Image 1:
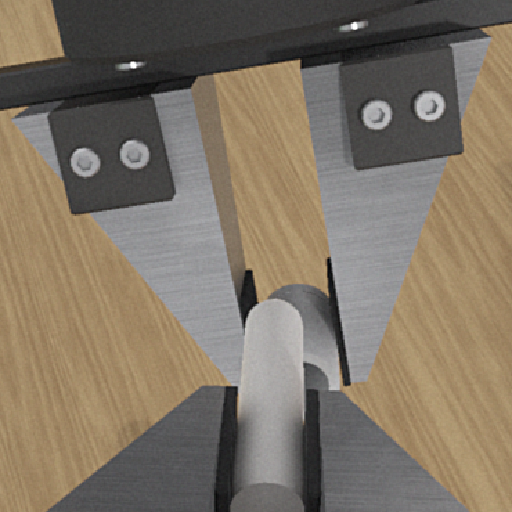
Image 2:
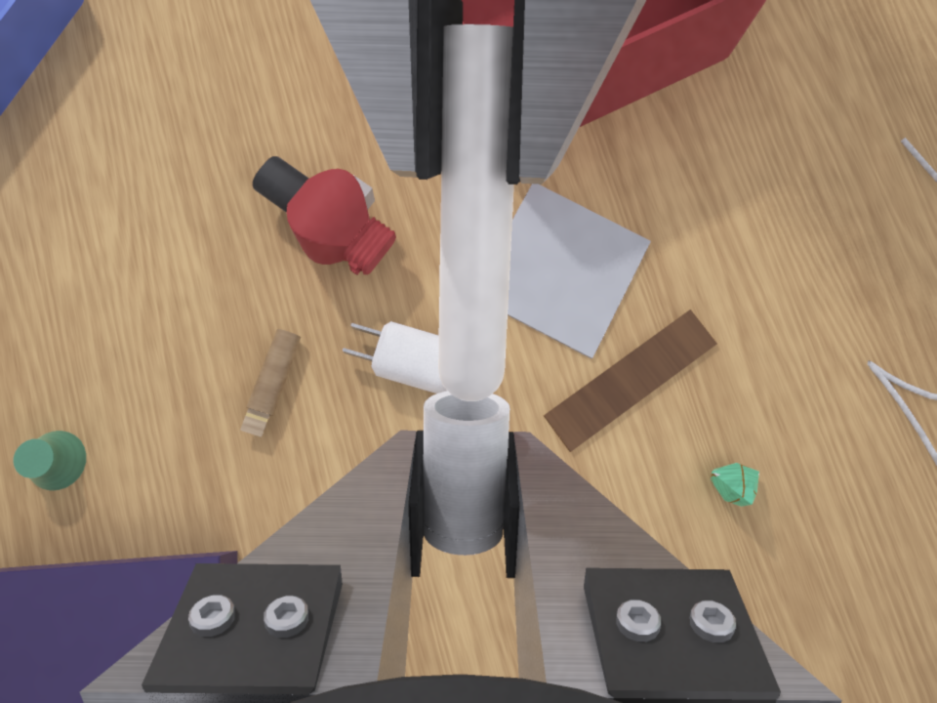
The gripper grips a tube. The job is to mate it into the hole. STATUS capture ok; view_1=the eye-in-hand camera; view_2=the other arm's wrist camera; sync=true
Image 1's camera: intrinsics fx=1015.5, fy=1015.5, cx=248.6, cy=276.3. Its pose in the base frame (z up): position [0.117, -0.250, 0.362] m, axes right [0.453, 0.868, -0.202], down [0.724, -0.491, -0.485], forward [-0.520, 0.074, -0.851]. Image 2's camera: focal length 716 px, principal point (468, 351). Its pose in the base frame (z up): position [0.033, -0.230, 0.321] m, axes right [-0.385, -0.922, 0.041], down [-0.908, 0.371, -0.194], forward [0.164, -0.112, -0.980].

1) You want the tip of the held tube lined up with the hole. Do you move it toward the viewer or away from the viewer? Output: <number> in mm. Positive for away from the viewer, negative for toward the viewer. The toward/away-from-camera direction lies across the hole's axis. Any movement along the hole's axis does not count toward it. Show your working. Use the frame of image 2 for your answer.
Image 2: leading end at (470, 397), hole at (466, 406)
Image 1: leading end at (274, 313), hole at (298, 387)
Let g be the gap along the axis, d the offset away from image 2's camera, and s the offset to the right in image 2
s ≈ 0.5 mm
In image 2 it looks 1.1 mm out along the axis: 0.91 g + 0.42 d = 1.1
In image 1 it looks -11.1 mm out along the axis: 0.57 g + 0.81 d + 0.12 s = -11.1
Solving: g = 11.2 mm, d = -21.7 mm
So: 21.7

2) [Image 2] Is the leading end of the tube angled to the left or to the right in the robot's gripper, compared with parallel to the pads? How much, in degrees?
0°
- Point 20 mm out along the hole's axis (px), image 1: (298, 461)
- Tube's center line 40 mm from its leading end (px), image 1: (268, 488)
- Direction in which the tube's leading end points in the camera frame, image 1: [0.04, -0.48, 0.88]
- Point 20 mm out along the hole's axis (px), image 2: (470, 288)
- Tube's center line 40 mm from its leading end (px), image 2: (481, 67)
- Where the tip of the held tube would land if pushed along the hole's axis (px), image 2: (468, 473)
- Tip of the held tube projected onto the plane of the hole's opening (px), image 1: (276, 278)

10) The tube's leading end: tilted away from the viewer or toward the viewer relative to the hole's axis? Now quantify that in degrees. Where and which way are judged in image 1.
0°
